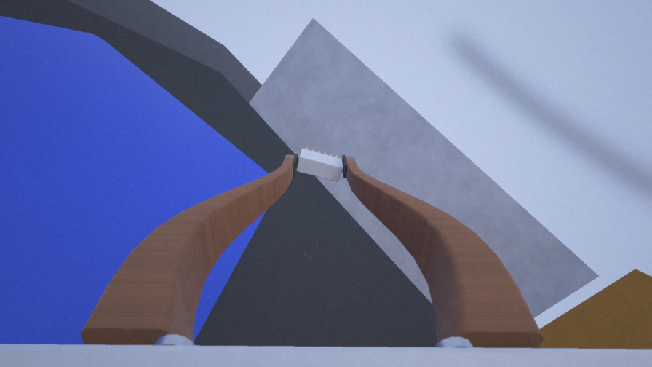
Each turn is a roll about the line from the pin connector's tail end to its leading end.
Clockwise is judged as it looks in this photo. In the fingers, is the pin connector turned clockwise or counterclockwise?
clockwise
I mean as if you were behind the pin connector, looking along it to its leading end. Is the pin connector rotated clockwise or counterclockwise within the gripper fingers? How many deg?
clockwise, 14°
